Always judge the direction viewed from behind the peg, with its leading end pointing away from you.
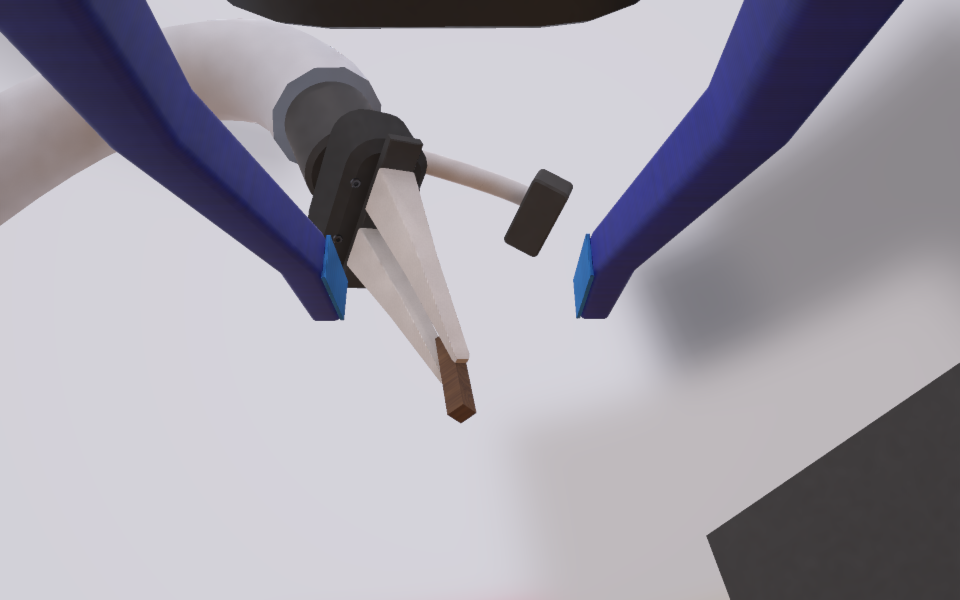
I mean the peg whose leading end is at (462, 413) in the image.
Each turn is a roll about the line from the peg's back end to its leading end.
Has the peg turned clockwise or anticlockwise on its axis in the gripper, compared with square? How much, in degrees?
anticlockwise, 28.0°

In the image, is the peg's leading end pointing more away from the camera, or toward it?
toward
